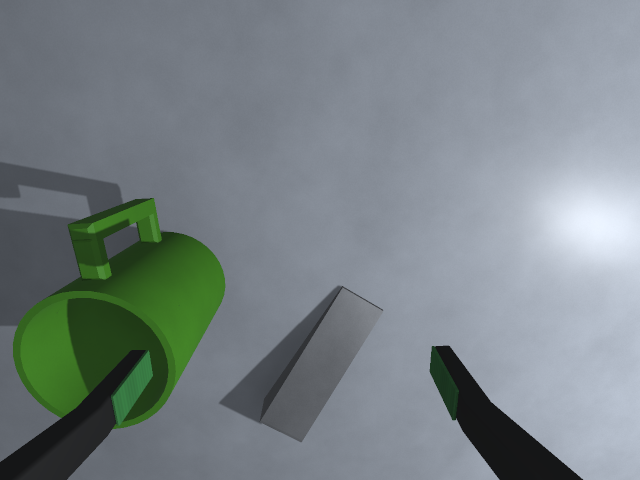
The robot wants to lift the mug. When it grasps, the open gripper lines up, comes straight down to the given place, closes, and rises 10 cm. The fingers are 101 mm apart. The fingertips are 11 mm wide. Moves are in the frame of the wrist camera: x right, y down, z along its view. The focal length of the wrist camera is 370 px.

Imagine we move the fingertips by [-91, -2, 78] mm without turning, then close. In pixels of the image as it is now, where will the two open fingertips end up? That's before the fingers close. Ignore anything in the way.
[54, 313] and [231, 311]

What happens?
It's held firmly, and lifts cleanly.

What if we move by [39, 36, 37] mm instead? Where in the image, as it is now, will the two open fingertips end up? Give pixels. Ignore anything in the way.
[272, 414] and [490, 410]

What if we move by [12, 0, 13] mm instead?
[195, 352] and [450, 348]
